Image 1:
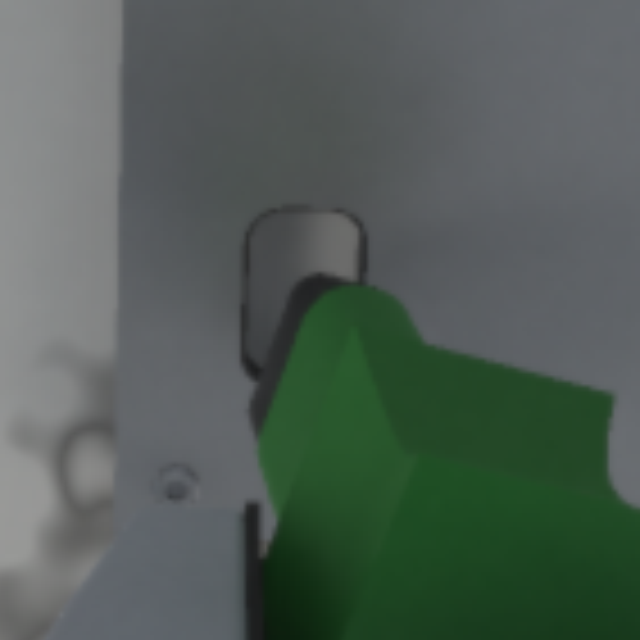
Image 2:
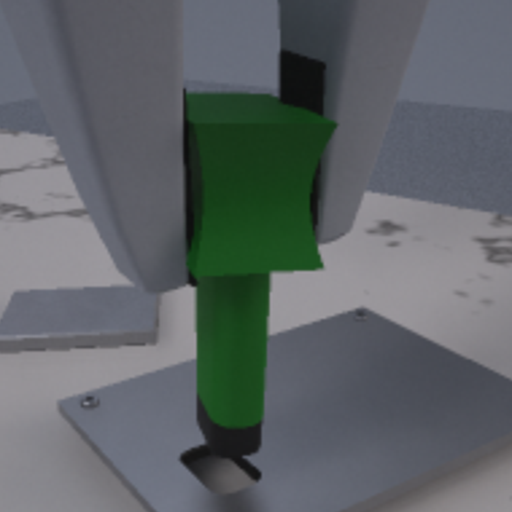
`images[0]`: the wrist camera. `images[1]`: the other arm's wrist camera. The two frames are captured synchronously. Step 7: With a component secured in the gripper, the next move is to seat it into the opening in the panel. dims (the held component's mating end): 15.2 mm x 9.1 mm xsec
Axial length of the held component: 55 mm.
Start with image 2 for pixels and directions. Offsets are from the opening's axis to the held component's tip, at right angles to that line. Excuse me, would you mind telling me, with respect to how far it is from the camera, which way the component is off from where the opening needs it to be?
Too near the camera
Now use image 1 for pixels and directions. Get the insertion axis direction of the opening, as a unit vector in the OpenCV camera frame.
[-0.03, -0.25, 0.97]
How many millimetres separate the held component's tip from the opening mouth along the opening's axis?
7.9 mm
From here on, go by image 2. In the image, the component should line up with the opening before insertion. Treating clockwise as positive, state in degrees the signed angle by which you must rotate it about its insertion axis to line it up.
-17°
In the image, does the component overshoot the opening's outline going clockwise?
Yes.
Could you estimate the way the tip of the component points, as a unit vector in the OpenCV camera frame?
[-0.04, 0.85, 0.53]
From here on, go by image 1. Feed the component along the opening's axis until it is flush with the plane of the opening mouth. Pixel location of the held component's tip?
(310, 324)
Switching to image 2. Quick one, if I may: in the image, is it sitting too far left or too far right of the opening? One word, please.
right
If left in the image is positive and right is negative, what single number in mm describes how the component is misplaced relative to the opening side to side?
-1.8 mm
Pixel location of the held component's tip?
(227, 435)
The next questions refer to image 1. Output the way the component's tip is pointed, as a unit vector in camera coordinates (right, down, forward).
[-0.10, -0.26, 0.96]
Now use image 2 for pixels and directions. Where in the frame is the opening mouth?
(219, 466)
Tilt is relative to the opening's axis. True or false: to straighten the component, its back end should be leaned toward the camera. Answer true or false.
true
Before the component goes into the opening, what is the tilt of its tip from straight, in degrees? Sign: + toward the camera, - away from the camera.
+2°
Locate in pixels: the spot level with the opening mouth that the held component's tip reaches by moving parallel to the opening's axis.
(229, 470)
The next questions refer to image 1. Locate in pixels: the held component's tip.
(319, 358)
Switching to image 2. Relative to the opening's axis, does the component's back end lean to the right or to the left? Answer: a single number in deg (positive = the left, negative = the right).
-4
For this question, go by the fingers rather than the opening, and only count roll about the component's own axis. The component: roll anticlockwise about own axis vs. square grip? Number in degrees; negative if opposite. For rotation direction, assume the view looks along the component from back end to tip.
-17
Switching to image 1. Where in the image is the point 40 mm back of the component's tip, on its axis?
(421, 593)
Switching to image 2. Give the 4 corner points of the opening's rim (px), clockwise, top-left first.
(177, 455), (219, 439), (264, 477), (219, 496)
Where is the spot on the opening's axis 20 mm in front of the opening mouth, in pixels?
(214, 372)
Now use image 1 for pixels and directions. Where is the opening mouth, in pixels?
(303, 299)
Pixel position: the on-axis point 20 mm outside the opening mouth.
(326, 391)
